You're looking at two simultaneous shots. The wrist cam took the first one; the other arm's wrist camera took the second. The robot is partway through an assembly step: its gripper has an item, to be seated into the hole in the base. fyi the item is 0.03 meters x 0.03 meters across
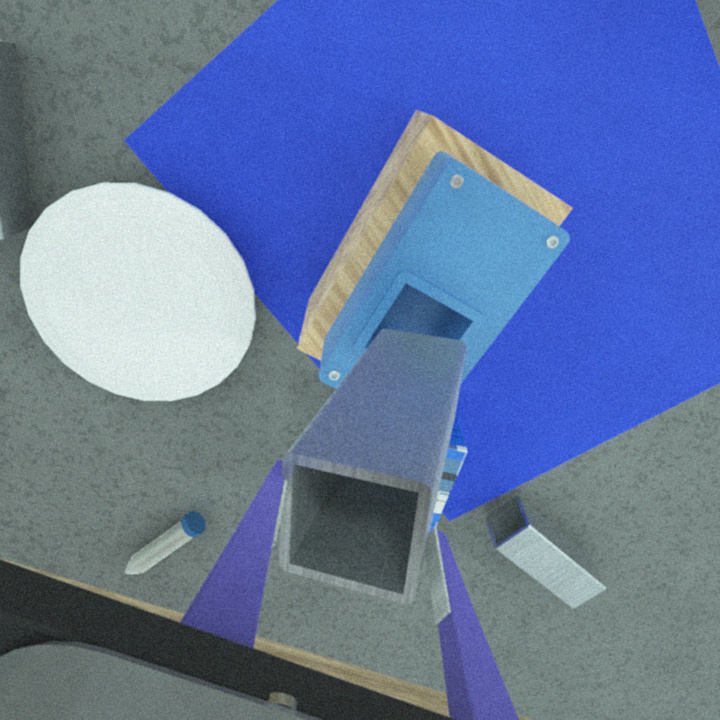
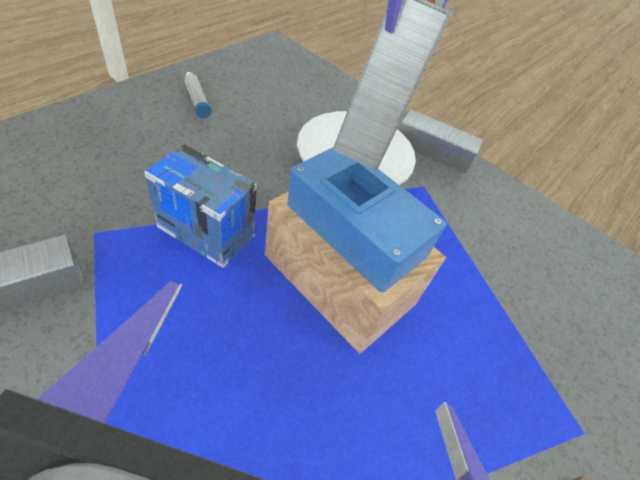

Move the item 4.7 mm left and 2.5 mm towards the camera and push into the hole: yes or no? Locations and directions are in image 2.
No. That move goes the wrong way. Swing the item's rear end 7° left and 15° towards the camera, pivoting on its tip. Turn it 26° clockwise, as seen from its rear end. Move the item 4.7 mm right and 2.5 mm towards the camera. Then guide it straight in.
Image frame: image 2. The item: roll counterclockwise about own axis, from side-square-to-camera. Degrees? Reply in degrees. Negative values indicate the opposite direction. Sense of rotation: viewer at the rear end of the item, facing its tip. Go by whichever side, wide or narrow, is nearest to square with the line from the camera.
-4
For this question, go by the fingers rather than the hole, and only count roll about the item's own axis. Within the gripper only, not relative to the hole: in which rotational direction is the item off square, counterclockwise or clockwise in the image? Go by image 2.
Counterclockwise
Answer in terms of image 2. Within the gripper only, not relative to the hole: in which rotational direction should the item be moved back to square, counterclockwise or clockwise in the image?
Clockwise
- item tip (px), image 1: [417, 374]
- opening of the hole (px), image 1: [418, 334]
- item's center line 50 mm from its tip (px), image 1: [387, 443]
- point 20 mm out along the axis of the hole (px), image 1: [423, 357]
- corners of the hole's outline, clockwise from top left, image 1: [405, 282], [473, 321], [429, 381], [364, 347]
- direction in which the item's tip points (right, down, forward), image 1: [0.26, -0.34, 0.91]
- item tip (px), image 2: [359, 151]
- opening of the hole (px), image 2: [358, 183]
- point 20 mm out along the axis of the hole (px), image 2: [365, 160]
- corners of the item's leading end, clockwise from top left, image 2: [344, 133], [385, 153], [377, 170], [331, 149]
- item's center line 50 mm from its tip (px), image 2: [393, 73]
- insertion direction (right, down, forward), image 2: [-0.15, 0.62, 0.77]
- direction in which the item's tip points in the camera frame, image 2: [-0.32, 0.74, 0.59]
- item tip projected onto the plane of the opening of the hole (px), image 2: [352, 178]
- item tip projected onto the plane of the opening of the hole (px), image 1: [411, 345]
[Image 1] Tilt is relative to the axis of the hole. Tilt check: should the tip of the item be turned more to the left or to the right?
left
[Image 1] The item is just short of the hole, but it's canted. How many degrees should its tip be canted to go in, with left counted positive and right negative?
+13°
